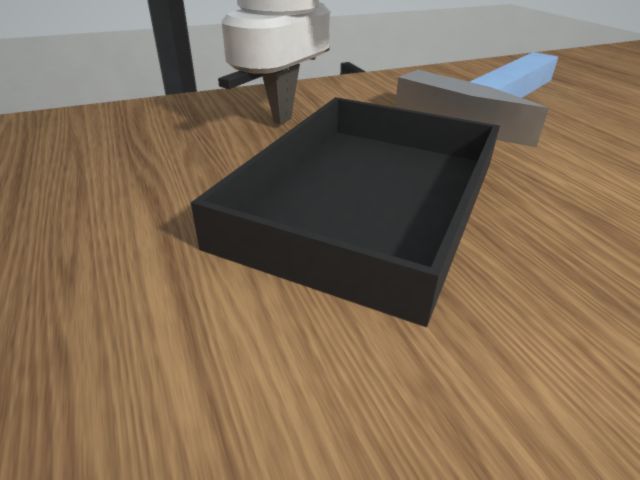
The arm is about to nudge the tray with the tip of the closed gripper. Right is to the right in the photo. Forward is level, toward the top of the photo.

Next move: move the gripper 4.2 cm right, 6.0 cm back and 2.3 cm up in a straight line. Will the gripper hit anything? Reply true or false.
true
